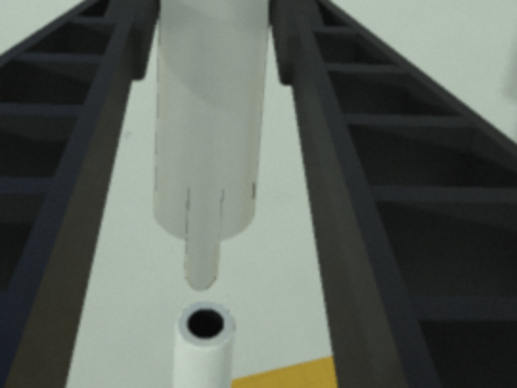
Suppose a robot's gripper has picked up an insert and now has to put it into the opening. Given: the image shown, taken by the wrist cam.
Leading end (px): (200, 282)
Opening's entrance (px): (205, 323)
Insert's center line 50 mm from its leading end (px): (213, 25)
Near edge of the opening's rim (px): (204, 339)
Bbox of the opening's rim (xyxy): [186, 308, 224, 339]
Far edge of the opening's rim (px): (206, 308)
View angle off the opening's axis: 44°
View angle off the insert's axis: 46°
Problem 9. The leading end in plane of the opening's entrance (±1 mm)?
No
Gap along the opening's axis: 9 mm
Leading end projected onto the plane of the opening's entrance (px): (198, 322)
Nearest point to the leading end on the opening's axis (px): (207, 283)
